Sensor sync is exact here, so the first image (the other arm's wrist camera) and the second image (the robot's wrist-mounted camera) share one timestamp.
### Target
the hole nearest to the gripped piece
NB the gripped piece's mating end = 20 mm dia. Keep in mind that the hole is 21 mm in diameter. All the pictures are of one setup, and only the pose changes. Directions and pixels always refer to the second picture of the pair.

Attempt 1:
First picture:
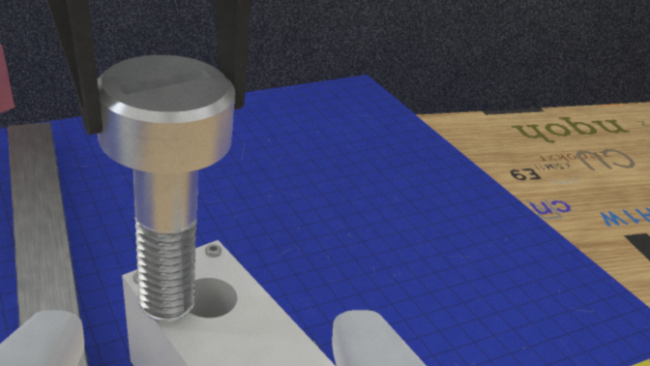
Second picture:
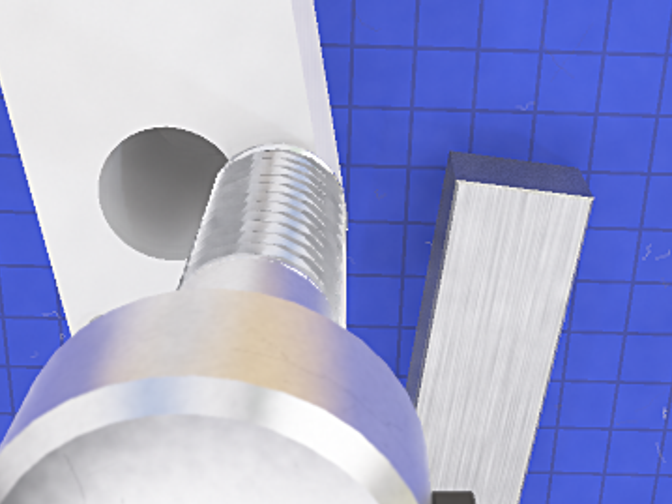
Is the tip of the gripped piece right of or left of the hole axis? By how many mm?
15.7 mm right
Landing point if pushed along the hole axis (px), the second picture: (280, 198)
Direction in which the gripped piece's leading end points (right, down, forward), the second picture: [0.02, -0.42, 0.91]

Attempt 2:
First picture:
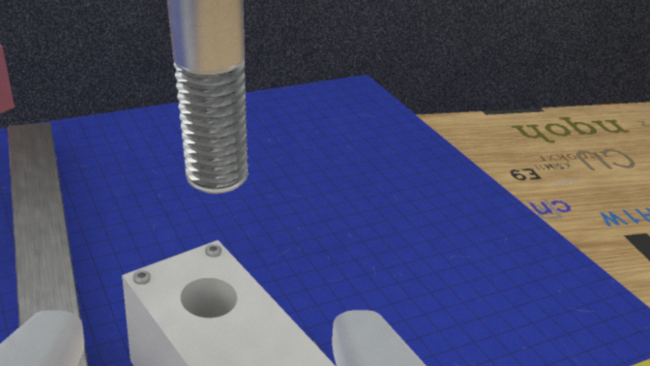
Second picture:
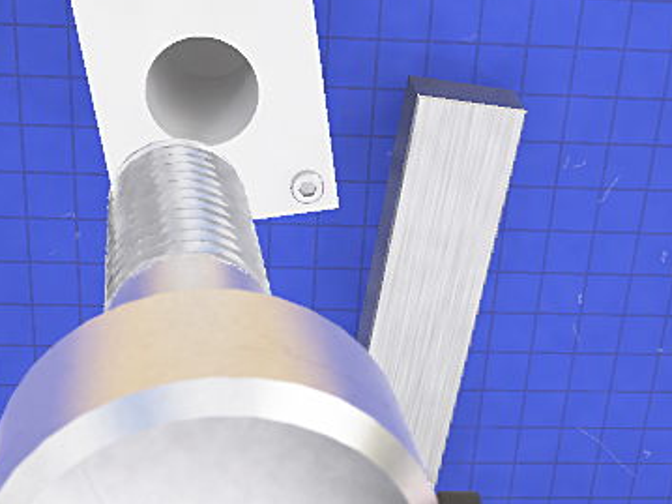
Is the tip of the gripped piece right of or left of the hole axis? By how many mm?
1.9 mm left
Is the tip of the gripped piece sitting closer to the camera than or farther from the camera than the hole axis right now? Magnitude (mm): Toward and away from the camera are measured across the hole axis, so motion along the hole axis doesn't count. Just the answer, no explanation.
0.7 mm farther
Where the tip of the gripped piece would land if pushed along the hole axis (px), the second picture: (191, 94)
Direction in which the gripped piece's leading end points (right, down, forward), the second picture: [-0.17, -0.43, 0.89]

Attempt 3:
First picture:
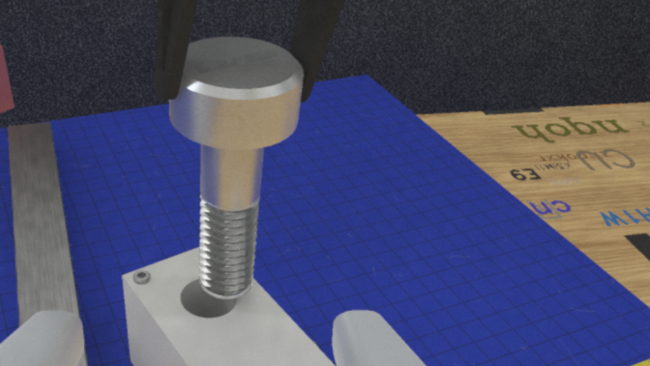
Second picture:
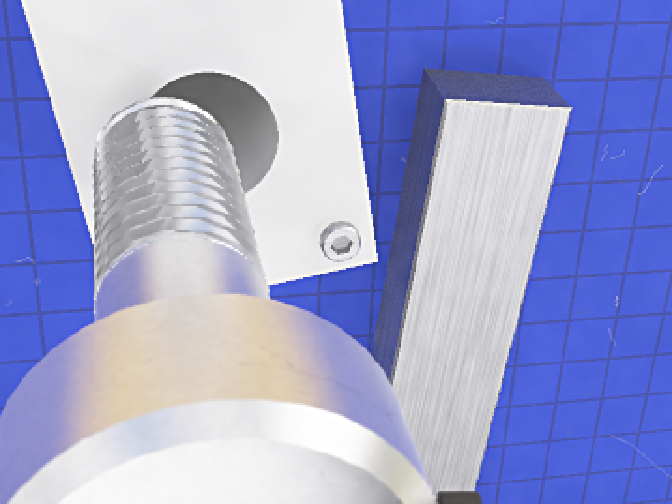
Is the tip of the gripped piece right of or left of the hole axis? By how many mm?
6.6 mm left
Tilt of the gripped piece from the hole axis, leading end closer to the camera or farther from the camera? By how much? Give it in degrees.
0.1° closer
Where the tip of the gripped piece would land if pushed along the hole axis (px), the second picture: (161, 144)
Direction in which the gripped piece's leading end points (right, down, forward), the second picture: [-0.19, -0.51, 0.84]

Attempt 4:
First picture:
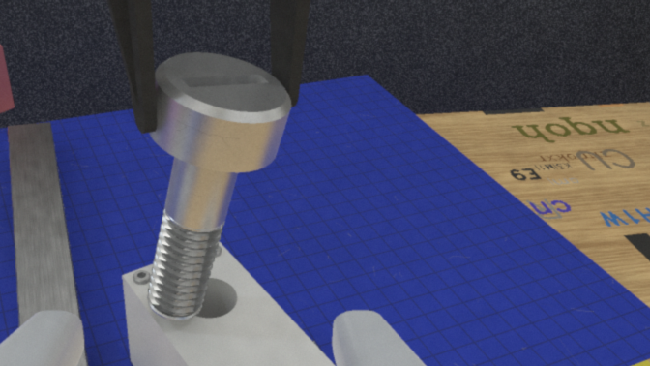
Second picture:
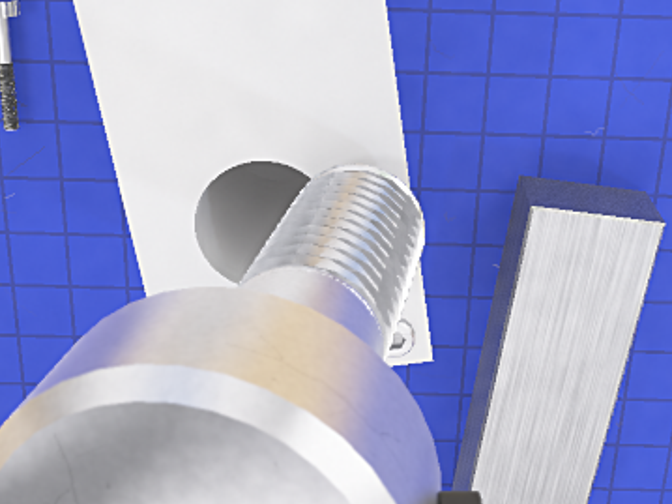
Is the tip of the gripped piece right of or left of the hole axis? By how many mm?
14.0 mm right
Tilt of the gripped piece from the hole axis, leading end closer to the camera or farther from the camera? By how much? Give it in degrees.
1.9° farther
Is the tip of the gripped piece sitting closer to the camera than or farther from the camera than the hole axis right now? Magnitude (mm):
3.3 mm closer
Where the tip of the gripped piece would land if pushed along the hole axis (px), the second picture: (359, 213)
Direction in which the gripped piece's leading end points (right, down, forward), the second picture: [0.18, -0.38, 0.91]

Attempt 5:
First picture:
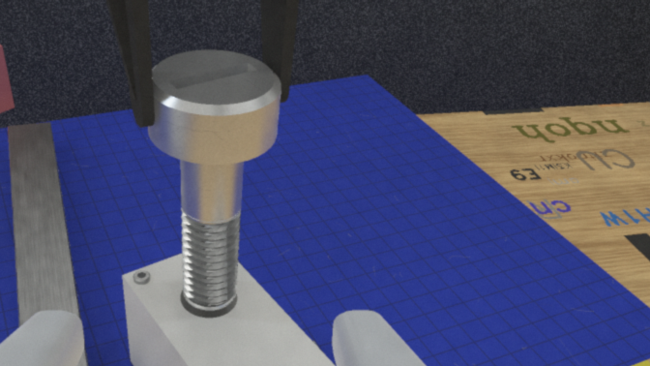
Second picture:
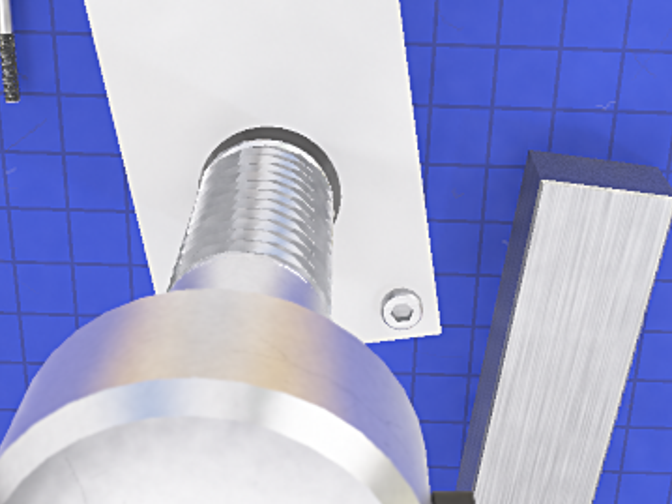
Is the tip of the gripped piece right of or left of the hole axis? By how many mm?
0.2 mm left
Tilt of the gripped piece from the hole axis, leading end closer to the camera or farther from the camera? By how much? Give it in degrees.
0.1° farther
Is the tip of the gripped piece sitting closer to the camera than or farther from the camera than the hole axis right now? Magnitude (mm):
0.1 mm farther
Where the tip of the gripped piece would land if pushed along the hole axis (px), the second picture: (267, 195)
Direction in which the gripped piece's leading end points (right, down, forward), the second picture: [0.00, -0.43, 0.90]
